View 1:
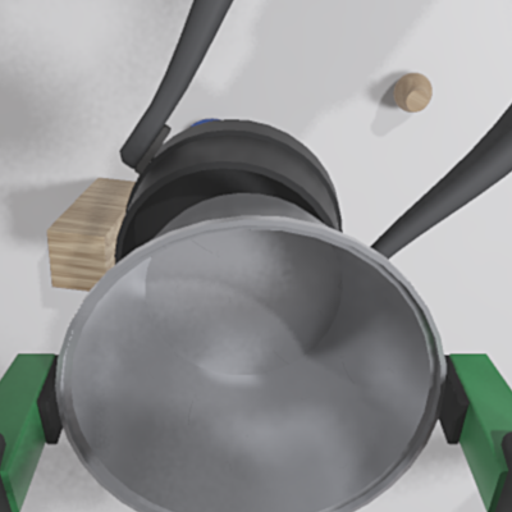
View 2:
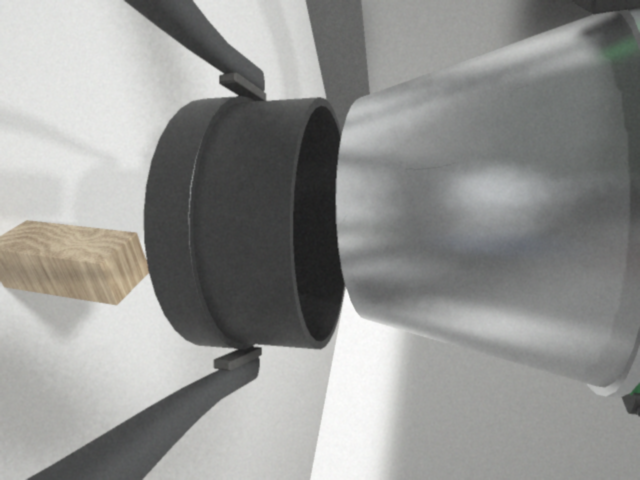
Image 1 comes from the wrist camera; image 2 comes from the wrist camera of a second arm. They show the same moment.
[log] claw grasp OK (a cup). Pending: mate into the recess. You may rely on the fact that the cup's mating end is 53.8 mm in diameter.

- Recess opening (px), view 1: [228, 271]
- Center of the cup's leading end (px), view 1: [243, 291]
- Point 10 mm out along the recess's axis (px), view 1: [225, 290]
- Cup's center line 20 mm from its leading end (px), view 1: [246, 329]
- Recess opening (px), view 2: [328, 224]
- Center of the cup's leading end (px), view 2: [370, 210]
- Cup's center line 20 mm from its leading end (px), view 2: [454, 208]
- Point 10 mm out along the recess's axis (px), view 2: [365, 225]
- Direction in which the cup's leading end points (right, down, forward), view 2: [-0.94, 0.00, 0.35]
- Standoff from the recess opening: 11.7 mm
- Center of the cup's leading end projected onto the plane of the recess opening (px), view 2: [325, 210]
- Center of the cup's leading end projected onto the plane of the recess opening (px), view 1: [246, 269]
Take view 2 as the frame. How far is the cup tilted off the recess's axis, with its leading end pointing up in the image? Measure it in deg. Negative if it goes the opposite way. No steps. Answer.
-1.4
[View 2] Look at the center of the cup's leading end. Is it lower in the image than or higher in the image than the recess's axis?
Higher
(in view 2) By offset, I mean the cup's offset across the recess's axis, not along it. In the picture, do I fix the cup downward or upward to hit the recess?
Fix it downward in the picture.
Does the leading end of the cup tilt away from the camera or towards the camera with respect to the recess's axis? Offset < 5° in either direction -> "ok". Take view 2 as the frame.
Away
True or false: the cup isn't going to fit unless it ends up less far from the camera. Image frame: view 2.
False
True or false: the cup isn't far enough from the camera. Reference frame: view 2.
True
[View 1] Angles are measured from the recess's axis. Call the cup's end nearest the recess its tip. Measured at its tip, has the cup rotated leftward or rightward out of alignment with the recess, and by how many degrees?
Leftward, 4.3°
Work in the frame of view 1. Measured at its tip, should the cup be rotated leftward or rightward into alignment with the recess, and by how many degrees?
Rightward, 4.3°
